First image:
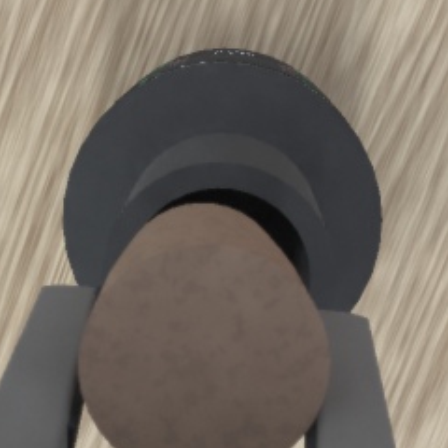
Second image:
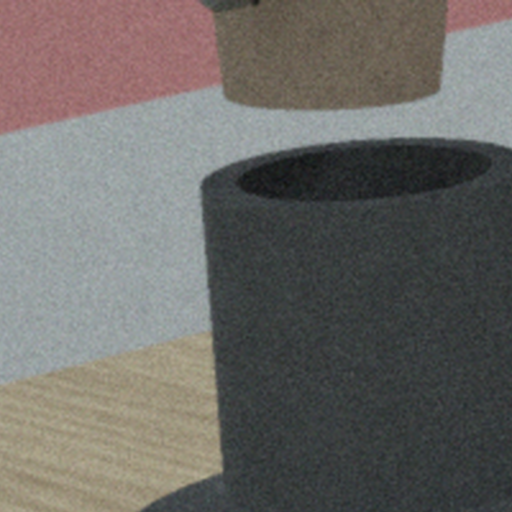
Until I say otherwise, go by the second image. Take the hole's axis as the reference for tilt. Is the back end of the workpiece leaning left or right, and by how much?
Right, 2.5°
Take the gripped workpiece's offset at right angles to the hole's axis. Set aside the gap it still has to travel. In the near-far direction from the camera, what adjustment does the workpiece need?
Move it farther from the camera.
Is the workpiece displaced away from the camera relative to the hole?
No
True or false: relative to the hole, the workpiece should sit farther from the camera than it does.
True
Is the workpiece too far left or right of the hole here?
left
